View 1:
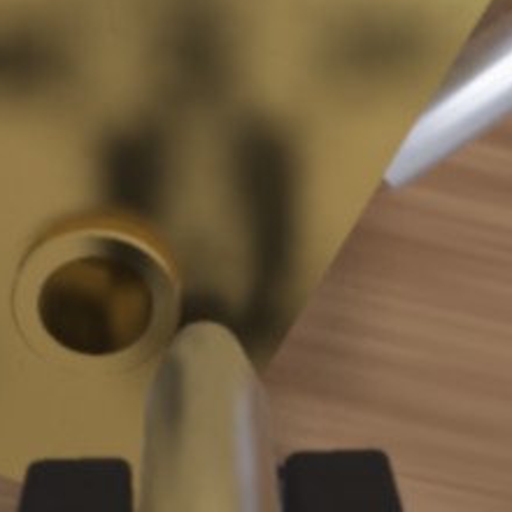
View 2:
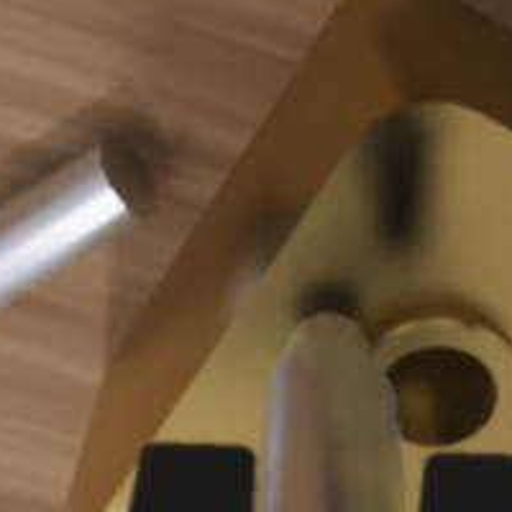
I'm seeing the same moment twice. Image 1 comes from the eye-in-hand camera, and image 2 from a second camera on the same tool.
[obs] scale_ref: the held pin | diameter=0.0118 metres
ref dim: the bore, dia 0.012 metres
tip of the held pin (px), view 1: x=204, y=351
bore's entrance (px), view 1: x=95, y=306
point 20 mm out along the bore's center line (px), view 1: x=66, y=483
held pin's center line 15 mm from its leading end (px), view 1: x=208, y=481
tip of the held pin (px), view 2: x=327, y=345
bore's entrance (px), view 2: x=436, y=397
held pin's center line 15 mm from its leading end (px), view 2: x=331, y=489
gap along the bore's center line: 0.2 mm
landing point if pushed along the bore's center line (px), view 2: x=327, y=343
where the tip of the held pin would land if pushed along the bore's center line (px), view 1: x=204, y=350
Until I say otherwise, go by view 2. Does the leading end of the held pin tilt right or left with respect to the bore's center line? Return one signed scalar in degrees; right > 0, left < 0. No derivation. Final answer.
0
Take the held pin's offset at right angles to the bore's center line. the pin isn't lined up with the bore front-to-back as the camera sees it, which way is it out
forward, toward the camera
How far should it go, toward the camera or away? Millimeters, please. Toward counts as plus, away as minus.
-7.5 mm
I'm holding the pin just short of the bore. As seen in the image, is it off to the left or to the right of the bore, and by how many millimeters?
To the left, 10.0 mm
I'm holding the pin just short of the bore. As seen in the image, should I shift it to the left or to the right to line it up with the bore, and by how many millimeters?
To the right, 10.0 mm
